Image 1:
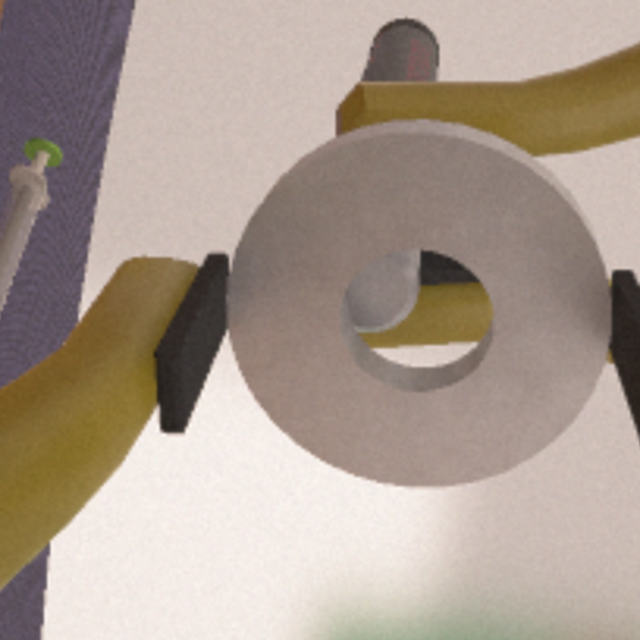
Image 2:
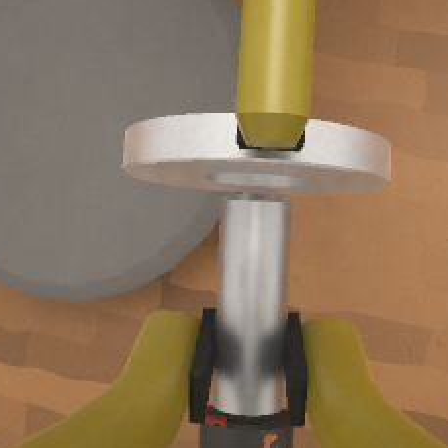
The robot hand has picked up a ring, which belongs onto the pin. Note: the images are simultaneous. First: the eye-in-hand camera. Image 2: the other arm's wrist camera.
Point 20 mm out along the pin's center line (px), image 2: (265, 36)
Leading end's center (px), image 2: (256, 180)
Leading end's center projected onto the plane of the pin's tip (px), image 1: (420, 294)
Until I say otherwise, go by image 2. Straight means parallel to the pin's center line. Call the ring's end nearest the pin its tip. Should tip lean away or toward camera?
away
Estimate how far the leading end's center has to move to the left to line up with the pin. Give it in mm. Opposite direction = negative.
-0.2
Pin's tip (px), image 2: (257, 194)
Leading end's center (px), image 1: (420, 300)
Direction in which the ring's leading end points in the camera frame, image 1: [0.01, -0.28, 0.96]
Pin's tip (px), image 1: (366, 289)
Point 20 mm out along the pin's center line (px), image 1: (348, 401)
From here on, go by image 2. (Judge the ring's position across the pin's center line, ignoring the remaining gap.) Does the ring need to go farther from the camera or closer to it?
Farther from the camera, by 4.6 mm.
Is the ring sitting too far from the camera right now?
No
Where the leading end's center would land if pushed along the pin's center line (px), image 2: (255, 192)
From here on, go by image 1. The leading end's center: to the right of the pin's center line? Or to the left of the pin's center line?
Right
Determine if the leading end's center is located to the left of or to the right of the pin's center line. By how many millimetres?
4.6 mm right
